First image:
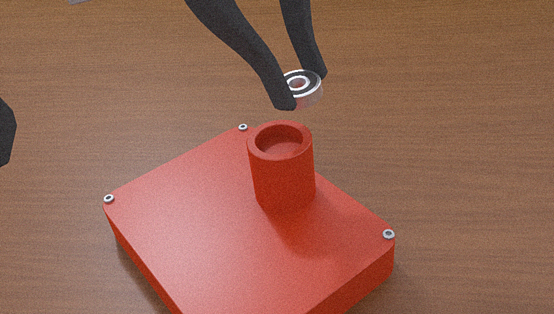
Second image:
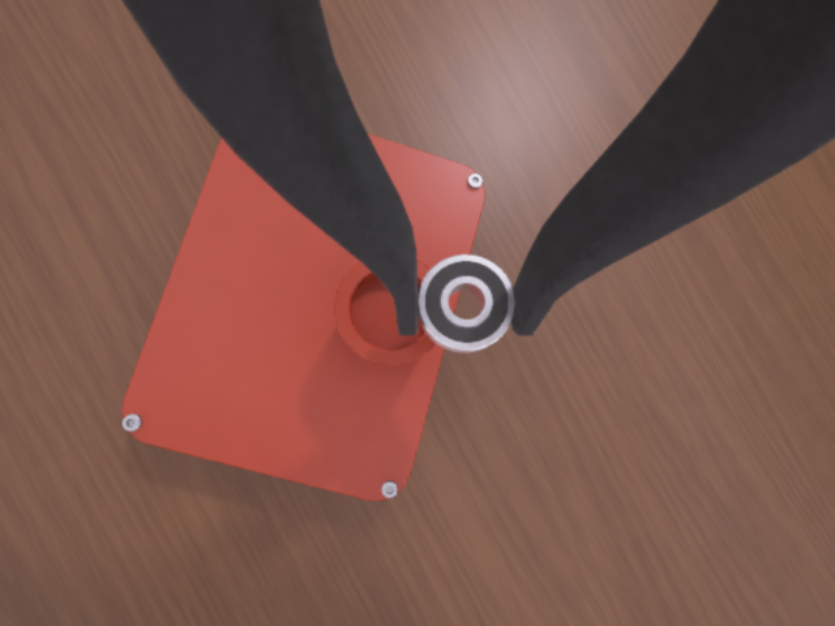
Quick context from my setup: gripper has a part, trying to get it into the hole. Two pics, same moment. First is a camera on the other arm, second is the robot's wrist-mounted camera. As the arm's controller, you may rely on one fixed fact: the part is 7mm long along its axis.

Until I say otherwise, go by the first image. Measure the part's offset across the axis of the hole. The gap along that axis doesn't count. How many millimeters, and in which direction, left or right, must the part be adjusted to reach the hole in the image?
11.3 mm, left
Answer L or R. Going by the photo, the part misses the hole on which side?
R
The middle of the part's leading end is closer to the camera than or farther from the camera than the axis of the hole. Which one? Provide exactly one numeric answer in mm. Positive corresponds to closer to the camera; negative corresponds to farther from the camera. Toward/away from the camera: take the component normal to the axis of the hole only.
-11.3
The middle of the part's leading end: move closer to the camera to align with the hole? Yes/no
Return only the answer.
Yes
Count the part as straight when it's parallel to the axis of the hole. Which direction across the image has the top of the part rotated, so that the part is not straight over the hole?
Left
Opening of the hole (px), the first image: (278, 138)
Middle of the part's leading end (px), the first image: (299, 95)
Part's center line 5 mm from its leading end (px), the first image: (297, 86)
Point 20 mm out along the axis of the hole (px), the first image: (274, 101)
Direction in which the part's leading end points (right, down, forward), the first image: [0.19, 0.72, 0.67]
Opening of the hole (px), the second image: (391, 307)
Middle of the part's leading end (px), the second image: (463, 307)
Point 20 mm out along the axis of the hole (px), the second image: (394, 293)
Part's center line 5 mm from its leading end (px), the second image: (465, 302)
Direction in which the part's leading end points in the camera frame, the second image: [0.00, 0.14, 0.99]
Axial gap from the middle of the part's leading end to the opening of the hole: 14.6 mm
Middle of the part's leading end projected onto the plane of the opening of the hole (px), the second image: (452, 315)
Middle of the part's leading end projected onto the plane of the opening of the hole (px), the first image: (302, 121)
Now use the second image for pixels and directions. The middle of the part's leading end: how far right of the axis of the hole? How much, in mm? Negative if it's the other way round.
15.9
